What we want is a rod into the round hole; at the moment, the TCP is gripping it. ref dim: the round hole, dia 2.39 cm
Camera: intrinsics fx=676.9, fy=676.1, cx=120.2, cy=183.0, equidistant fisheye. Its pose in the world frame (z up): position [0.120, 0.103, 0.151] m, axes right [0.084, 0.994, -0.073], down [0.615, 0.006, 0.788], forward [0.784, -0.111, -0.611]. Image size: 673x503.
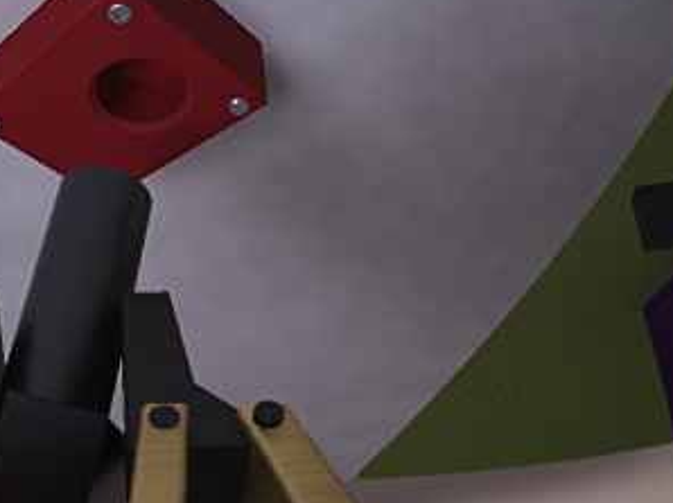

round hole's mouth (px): (140, 97)
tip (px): (105, 196)
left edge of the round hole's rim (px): (94, 93)
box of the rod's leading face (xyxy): [59, 166, 152, 224]
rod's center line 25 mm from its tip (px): (81, 294)
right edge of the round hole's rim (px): (185, 101)
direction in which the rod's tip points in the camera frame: [0.18, -0.77, 0.61]
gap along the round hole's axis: 3.6 cm
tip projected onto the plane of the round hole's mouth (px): (117, 84)
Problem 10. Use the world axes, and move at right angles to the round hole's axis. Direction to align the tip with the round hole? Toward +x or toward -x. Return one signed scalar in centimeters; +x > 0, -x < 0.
0.5
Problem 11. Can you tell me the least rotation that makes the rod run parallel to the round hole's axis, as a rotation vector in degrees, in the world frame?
[-6, 1, 0]
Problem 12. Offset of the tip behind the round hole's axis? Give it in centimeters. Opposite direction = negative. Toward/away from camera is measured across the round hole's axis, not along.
-0.4
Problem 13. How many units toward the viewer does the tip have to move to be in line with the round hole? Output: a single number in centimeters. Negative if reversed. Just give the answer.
-0.4
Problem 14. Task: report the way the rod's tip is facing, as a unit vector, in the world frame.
[0.02, 0.11, -0.99]
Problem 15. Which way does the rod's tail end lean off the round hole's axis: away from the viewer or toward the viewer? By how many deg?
0°
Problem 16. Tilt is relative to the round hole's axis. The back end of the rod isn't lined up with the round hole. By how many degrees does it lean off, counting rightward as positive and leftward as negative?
-6°
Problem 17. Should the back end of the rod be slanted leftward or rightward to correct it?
It should be slanted rightward.
